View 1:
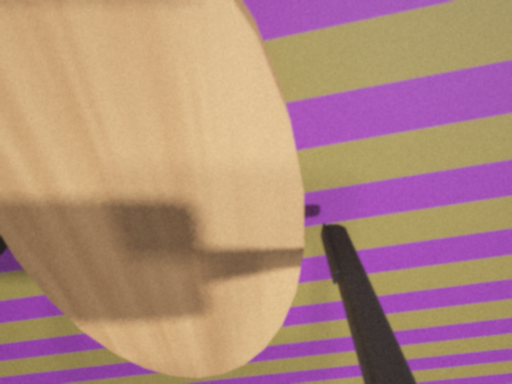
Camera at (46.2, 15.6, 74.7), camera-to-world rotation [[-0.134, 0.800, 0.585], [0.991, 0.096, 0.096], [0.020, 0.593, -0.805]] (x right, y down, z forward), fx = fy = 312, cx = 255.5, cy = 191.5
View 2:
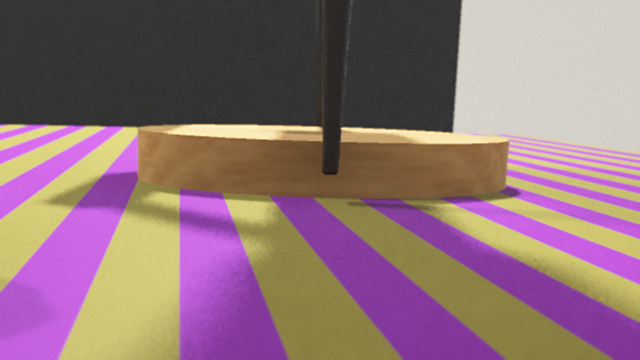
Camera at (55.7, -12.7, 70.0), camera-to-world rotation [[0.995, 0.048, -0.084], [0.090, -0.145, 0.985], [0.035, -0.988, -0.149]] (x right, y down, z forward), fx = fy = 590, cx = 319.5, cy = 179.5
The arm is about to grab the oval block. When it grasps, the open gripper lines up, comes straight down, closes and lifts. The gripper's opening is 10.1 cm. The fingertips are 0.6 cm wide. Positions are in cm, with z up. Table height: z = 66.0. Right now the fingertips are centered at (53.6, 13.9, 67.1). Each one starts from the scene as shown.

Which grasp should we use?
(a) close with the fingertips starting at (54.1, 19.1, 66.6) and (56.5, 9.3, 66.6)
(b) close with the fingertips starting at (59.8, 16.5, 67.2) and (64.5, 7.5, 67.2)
(a)
